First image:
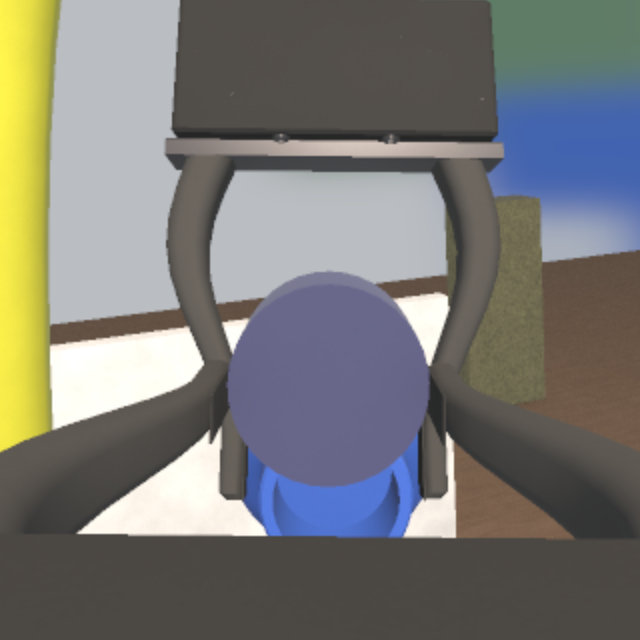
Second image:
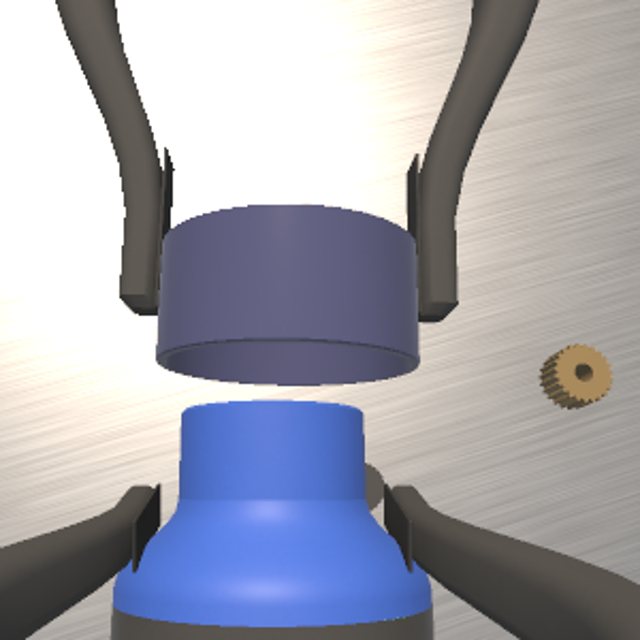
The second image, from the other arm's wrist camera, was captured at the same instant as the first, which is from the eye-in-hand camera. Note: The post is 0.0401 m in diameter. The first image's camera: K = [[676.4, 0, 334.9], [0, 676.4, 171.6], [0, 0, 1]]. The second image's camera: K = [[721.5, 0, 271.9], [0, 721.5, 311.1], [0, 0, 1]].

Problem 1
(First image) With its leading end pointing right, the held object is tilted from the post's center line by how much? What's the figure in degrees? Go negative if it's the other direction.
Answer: 1
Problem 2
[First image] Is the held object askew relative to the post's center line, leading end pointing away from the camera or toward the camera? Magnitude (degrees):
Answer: 0 degrees
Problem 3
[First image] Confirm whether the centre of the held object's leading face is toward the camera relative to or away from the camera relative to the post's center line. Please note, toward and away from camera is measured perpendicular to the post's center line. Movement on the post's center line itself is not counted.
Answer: toward
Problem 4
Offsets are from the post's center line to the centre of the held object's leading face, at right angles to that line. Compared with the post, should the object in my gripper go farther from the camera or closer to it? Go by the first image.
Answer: It should go farther from the camera.
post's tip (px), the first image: [336, 500]
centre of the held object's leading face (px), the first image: [328, 360]
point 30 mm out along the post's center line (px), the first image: [341, 568]
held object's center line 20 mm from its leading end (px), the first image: [328, 384]
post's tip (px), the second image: [272, 411]
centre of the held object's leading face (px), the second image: [287, 367]
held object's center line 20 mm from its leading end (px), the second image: [288, 256]
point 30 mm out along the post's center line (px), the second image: [272, 281]
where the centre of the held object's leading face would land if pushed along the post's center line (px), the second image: [287, 386]
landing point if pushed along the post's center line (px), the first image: [328, 356]
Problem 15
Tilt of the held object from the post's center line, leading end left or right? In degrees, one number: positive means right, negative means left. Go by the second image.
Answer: -1
